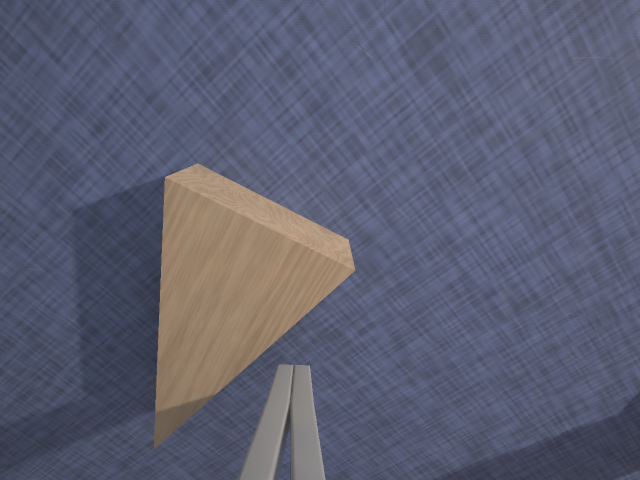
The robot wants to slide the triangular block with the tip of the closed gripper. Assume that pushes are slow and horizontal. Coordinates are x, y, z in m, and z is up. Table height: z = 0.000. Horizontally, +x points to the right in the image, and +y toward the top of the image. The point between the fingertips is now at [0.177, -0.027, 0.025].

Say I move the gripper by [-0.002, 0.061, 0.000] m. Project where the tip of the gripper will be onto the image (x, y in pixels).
[284, 246]

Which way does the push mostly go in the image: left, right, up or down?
up

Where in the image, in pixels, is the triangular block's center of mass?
[230, 295]

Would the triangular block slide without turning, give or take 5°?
No
